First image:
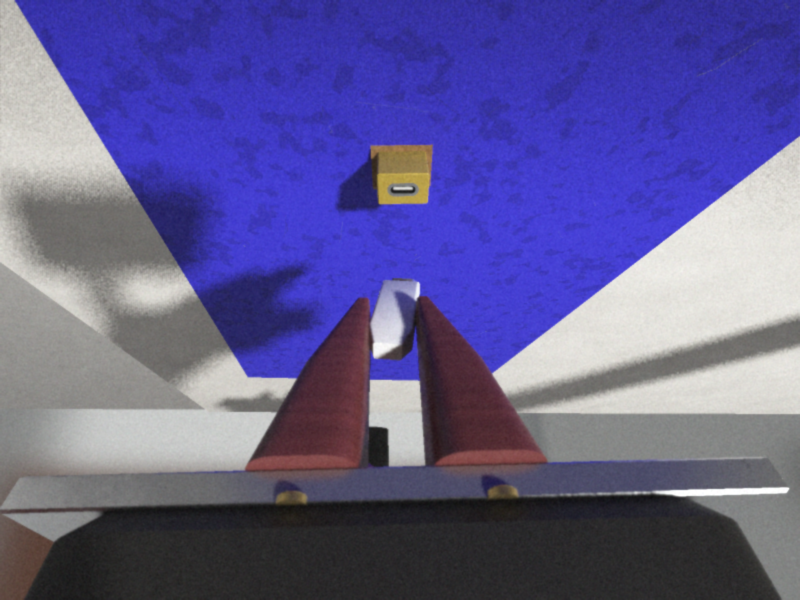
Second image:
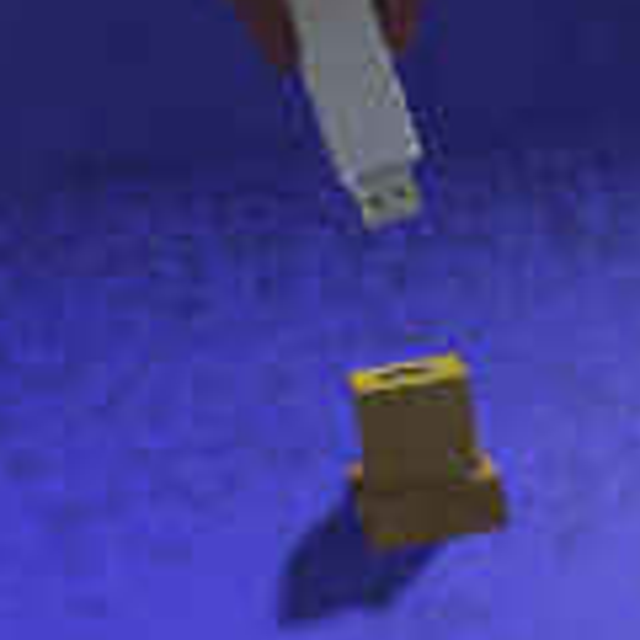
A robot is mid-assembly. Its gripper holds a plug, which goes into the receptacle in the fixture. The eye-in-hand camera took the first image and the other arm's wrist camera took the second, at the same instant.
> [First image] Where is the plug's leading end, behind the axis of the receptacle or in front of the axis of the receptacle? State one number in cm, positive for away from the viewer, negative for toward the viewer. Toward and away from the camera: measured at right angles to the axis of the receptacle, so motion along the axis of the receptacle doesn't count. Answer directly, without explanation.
1.78
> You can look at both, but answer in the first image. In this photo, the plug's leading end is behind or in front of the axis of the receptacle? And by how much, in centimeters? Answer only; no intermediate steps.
1.78 cm behind
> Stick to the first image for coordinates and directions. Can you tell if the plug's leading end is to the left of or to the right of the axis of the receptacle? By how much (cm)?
0.16 cm left
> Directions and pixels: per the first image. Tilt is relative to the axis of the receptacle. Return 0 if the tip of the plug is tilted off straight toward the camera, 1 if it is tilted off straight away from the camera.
1
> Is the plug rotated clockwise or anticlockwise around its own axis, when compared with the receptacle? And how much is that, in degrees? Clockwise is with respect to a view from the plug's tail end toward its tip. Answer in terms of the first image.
0.3° anticlockwise
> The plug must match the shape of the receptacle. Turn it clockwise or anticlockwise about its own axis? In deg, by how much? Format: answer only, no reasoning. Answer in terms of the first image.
0.3° clockwise
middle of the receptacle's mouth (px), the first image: [403, 189]
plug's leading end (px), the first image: [403, 281]
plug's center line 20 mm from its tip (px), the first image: [396, 312]
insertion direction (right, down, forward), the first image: [-0.02, -0.72, 0.70]
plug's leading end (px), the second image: [395, 221]
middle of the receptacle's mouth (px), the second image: [407, 372]
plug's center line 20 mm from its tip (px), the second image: [350, 79]
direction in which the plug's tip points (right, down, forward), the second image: [0.30, 0.93, 0.21]
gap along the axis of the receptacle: 2.70 cm
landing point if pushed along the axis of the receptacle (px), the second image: [421, 405]
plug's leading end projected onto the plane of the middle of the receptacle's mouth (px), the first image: [400, 232]
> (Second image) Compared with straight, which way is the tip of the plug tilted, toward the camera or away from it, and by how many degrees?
Toward the camera, 15.8°
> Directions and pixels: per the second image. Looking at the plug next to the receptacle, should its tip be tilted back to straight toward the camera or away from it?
Its tip should be tilted back away from the camera.
